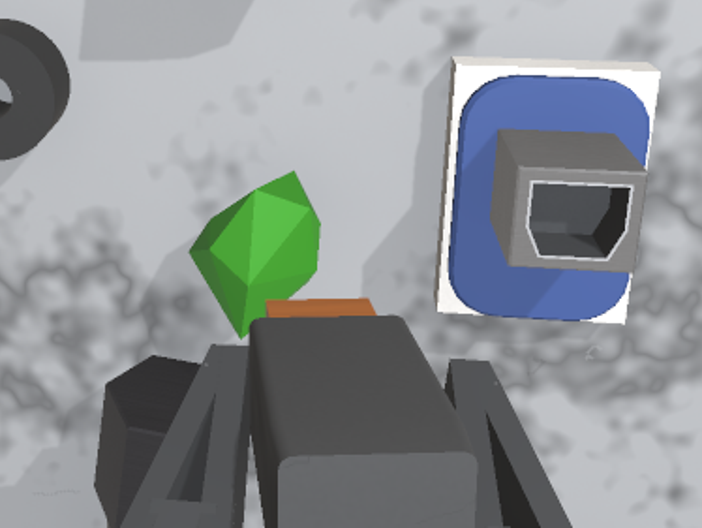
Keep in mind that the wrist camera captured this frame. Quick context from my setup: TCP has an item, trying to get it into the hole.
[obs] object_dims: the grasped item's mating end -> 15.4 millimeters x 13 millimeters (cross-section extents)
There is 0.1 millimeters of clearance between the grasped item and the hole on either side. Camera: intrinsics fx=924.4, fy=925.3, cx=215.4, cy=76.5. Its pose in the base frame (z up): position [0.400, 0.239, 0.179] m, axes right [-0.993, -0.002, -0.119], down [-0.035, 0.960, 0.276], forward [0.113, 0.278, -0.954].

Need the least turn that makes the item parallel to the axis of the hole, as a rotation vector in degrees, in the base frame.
[-6, 9, 0]

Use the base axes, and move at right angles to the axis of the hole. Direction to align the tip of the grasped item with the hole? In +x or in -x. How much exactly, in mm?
-x, 43.1 mm

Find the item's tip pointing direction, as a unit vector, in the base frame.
[0.16, 0.11, -0.98]

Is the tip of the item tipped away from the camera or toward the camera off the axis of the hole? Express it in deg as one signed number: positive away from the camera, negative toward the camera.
+4

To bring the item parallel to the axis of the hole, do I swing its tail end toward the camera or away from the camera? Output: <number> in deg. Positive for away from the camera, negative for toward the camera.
+4

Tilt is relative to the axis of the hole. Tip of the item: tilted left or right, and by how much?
Left by 11°

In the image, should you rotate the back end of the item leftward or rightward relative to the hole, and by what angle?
Leftward, 11°

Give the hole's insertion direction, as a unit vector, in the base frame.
[0.00, 0.00, -1.00]
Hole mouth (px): [577, 221]
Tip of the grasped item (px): [316, 339]
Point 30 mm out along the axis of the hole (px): [632, 314]
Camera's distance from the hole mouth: 16.9 cm
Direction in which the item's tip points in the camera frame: [-0.04, -0.17, 0.98]
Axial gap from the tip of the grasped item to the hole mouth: 26.1 mm
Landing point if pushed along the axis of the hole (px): [318, 258]
